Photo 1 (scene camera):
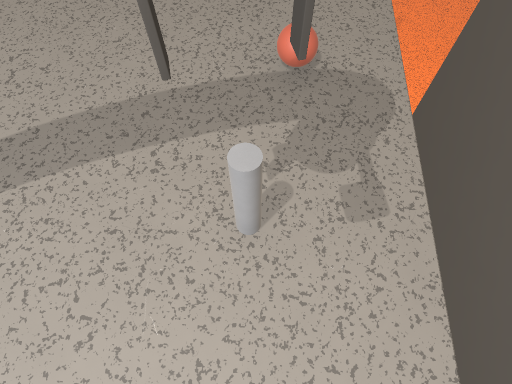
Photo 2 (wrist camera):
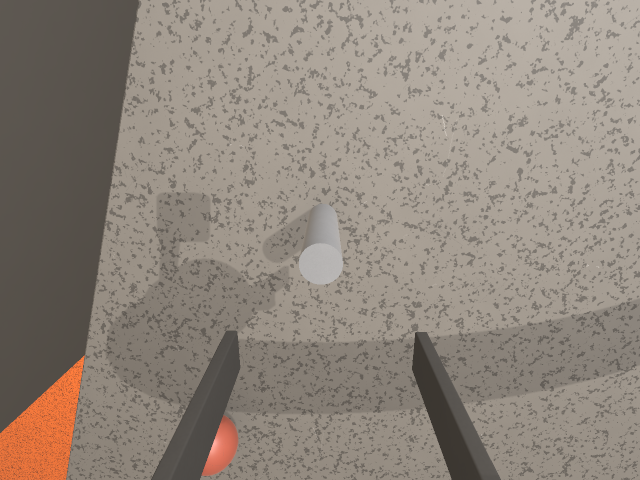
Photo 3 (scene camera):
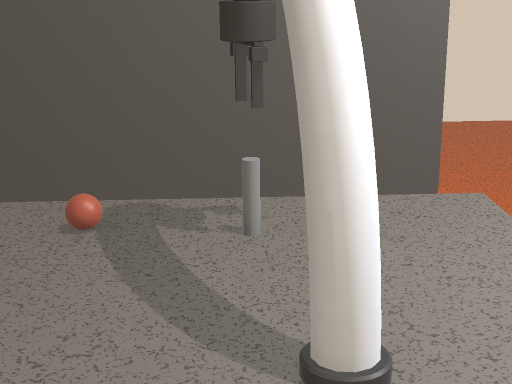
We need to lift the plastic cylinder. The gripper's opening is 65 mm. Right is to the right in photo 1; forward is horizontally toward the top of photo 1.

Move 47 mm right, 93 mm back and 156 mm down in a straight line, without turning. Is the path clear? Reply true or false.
true
